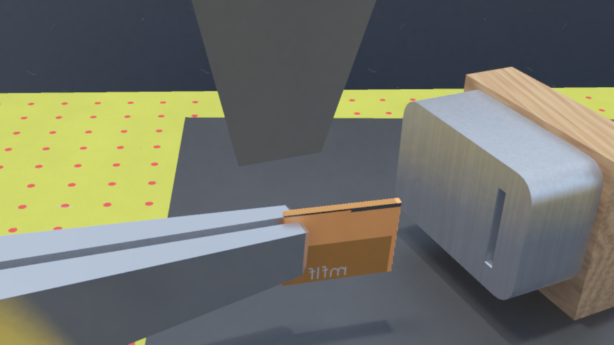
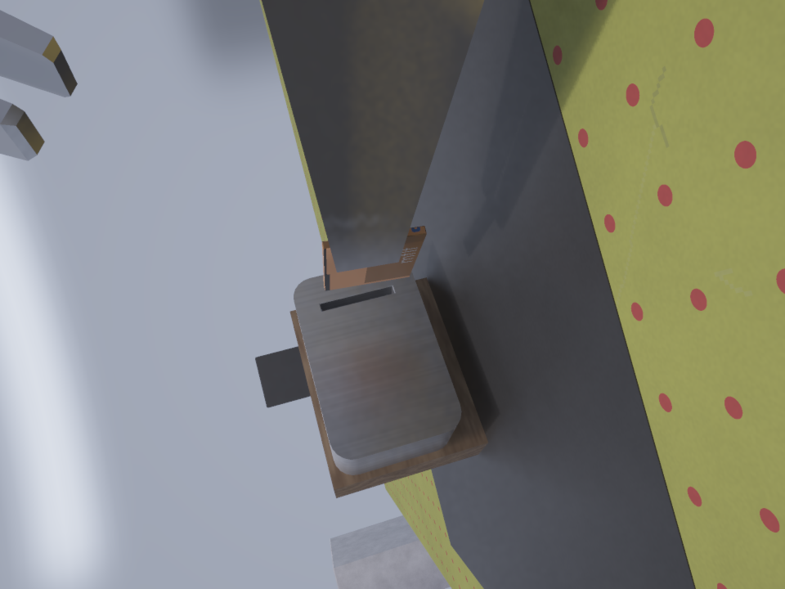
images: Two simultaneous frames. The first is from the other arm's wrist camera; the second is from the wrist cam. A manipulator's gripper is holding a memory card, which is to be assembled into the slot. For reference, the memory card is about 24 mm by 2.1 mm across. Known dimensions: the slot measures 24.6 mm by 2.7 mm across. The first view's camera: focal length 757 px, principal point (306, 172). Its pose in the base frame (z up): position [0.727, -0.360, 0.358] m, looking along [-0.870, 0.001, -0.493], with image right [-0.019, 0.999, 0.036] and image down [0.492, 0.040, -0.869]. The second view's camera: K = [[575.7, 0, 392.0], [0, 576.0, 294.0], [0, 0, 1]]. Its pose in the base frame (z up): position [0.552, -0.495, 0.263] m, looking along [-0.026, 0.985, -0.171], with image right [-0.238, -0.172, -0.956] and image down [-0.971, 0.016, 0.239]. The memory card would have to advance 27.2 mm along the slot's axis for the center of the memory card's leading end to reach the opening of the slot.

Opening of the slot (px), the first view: (494, 228)
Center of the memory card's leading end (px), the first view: (395, 235)
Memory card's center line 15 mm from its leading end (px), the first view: (343, 242)
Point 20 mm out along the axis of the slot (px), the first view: (435, 244)
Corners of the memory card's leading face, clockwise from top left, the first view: (399, 197), (402, 202), (391, 271), (388, 266)
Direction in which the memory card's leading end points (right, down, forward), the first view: [0.97, -0.10, 0.24]
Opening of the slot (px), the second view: (357, 298)
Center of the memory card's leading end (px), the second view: (366, 280)
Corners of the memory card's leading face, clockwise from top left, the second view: (323, 284), (407, 270), (409, 277), (325, 291)
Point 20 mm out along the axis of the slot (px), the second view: (356, 267)
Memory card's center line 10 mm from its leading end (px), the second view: (369, 268)
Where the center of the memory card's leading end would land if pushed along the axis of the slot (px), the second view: (366, 321)
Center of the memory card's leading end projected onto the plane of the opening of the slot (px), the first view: (475, 214)
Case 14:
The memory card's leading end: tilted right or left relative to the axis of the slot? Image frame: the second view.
Left
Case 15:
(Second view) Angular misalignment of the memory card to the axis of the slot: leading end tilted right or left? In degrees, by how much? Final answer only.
Left, 2.9°
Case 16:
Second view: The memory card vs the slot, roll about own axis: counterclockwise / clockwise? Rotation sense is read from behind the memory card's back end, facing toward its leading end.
Clockwise
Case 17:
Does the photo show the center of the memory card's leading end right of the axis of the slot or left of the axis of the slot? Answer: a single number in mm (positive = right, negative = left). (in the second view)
2.8
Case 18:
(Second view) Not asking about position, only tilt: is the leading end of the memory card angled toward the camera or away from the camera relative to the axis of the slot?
Away
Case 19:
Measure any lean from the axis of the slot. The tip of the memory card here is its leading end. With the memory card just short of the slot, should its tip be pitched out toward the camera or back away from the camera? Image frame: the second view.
Out toward the camera
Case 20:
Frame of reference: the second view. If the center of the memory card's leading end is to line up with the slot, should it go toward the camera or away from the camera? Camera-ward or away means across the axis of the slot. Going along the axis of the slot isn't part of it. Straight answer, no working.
Away
